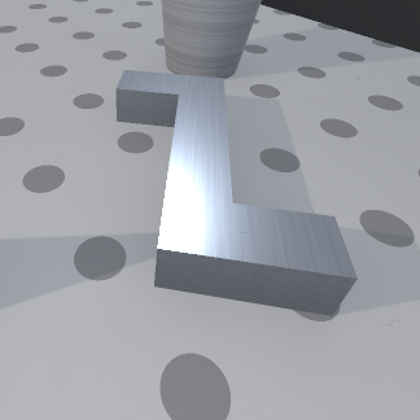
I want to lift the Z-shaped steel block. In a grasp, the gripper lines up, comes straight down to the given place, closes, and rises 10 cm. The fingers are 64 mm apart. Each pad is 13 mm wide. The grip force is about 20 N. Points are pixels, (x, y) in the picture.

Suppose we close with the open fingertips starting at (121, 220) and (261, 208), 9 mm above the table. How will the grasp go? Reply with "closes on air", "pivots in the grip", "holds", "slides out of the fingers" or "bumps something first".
pivots in the grip
